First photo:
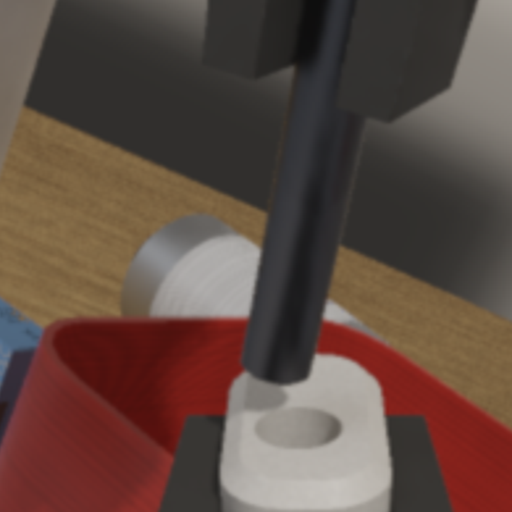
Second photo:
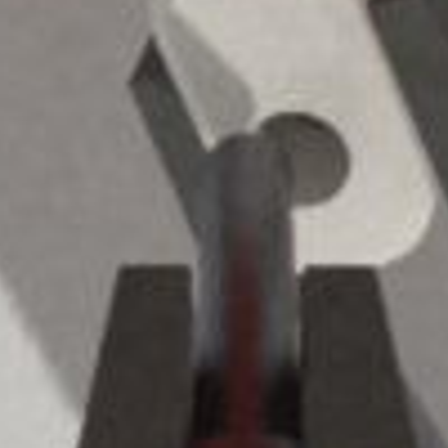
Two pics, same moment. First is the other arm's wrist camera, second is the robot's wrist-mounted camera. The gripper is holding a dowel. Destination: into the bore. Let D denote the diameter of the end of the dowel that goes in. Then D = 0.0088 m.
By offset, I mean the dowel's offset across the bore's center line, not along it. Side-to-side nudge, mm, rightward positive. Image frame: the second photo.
4.2 mm
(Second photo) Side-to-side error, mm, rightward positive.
-4.2 mm
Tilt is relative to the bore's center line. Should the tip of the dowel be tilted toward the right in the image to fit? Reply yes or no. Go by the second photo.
yes
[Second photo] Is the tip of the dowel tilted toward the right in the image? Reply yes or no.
no
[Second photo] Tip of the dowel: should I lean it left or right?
Right.
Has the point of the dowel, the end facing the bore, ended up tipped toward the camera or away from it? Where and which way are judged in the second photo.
Away from it
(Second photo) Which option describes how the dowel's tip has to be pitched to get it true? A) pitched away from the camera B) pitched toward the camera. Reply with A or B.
B
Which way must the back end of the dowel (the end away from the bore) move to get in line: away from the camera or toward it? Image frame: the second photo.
Away from the camera
